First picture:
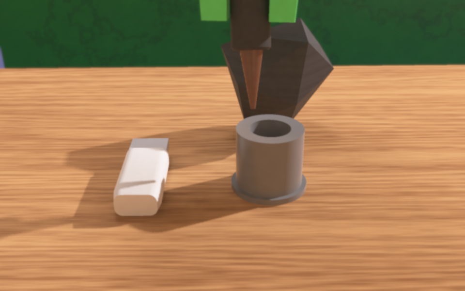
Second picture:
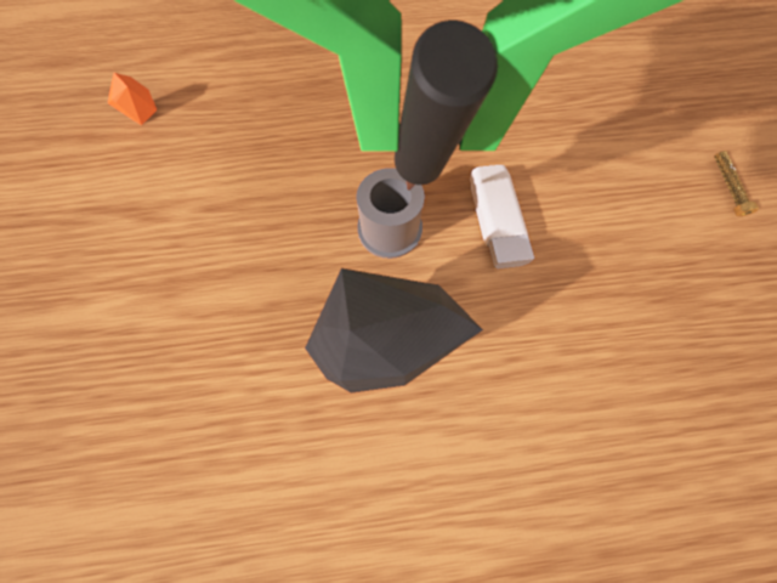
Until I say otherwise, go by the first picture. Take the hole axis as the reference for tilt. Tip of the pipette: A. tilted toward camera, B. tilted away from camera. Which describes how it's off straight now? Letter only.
A
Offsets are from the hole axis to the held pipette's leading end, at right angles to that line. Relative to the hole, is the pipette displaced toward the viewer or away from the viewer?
Away from the viewer
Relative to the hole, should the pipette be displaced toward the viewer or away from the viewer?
Toward the viewer
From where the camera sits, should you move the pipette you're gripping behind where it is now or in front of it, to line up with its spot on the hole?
In front
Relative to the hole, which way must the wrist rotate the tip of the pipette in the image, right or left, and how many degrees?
Left, 3 degrees
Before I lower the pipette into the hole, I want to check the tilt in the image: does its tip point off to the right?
Yes
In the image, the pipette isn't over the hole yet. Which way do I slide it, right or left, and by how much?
Right, 7.2 mm
